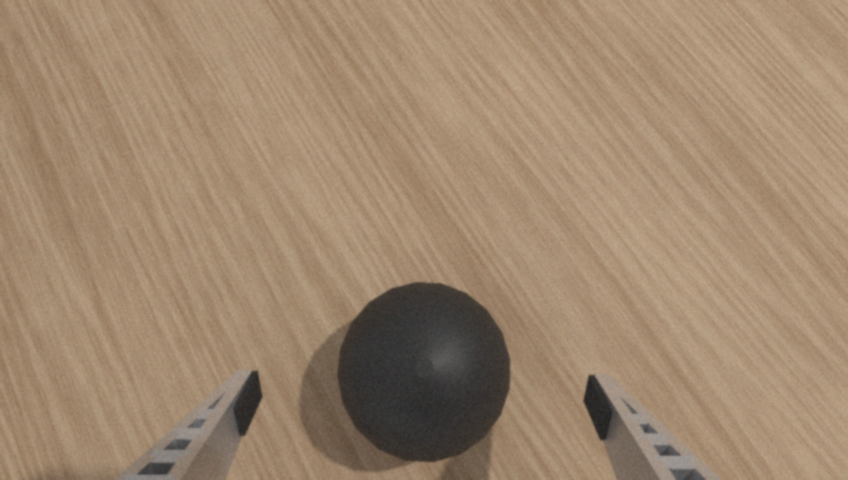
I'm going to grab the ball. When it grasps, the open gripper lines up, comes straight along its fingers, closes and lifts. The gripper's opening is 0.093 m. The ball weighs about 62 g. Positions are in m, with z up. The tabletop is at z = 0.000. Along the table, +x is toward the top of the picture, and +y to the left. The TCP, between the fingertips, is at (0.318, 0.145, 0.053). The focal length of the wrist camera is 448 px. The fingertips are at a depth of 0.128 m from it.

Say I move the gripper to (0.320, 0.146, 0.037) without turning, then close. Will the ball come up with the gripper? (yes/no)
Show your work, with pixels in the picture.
Open fingertips: (278, 376) and (567, 379)
Their height above the table: 0.037 m
Way in: clear.
The fingers overlap it by 0.021 m from their tips.
Width at the pads: 0.055 m
Once gripped, the pads press on it about 15° from head-on.
Weight: about 62 g
Center of mass: (424, 367)
The pads can hold that.
Answer: yes

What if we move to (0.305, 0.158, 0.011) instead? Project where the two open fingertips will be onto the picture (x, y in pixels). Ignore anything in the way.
(262, 416) and (514, 419)

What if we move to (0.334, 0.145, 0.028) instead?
(289, 331) and (556, 334)

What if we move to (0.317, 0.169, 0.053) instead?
(176, 386) and (501, 390)

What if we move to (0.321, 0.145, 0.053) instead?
(261, 373) and (584, 376)

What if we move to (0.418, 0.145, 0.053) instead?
(288, 81) and (557, 84)

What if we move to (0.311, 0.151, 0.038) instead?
(255, 405) and (553, 409)

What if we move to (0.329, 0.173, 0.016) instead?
(225, 347) and (474, 350)
